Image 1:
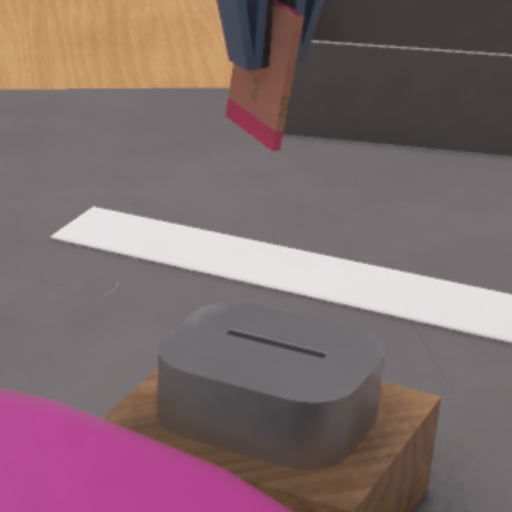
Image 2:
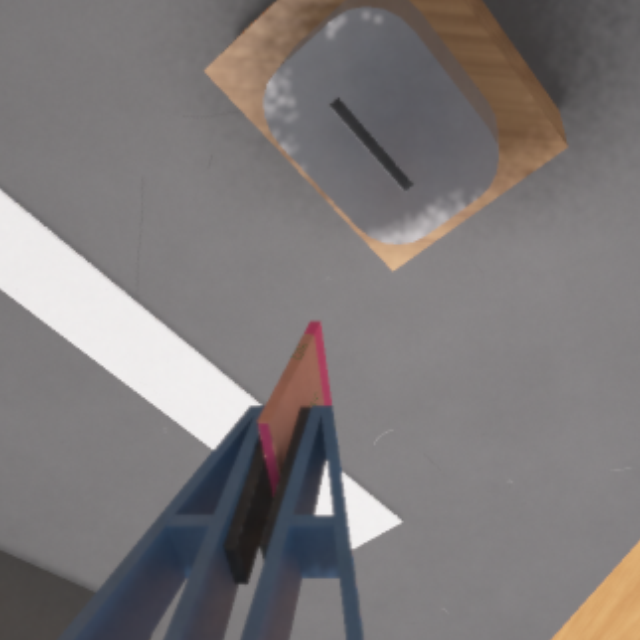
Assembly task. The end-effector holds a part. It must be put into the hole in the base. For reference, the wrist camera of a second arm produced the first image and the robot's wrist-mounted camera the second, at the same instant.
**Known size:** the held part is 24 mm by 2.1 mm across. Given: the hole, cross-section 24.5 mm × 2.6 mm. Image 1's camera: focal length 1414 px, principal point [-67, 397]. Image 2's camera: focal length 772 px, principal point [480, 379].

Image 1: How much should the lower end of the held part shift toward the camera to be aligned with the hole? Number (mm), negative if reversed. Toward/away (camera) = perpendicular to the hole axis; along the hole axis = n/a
+32
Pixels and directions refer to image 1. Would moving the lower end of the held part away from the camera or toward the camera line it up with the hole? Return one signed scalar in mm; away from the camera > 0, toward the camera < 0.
-32
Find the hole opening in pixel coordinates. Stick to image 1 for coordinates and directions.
[275, 342]
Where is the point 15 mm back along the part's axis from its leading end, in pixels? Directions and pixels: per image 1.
[261, 72]
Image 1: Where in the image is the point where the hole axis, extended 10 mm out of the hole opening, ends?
[278, 304]
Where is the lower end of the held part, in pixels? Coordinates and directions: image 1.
[251, 133]
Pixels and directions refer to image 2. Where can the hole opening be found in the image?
[372, 146]
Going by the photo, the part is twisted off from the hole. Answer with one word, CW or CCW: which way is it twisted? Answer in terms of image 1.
CW
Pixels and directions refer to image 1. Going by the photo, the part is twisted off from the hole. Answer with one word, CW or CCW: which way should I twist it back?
CCW
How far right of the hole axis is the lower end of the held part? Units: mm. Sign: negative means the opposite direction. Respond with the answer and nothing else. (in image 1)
-9
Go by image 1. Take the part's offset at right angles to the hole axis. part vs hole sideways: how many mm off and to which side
9 mm, left
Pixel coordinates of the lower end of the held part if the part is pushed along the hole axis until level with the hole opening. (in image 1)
[243, 282]
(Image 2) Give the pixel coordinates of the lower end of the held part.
[323, 371]
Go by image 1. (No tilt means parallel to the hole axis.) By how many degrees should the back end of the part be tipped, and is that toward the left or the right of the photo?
6°, toward the left.
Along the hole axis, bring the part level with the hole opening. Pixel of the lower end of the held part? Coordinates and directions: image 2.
[349, 274]
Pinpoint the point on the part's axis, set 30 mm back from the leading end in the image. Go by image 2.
[278, 470]
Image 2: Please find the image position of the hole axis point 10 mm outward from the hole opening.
[367, 164]
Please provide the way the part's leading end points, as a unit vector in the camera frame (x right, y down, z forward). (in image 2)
[0.09, -0.57, 0.81]
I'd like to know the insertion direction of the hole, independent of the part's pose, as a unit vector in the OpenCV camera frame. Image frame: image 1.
[0.06, 0.86, 0.51]
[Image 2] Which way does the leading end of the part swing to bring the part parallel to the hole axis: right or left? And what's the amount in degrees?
left, 6°
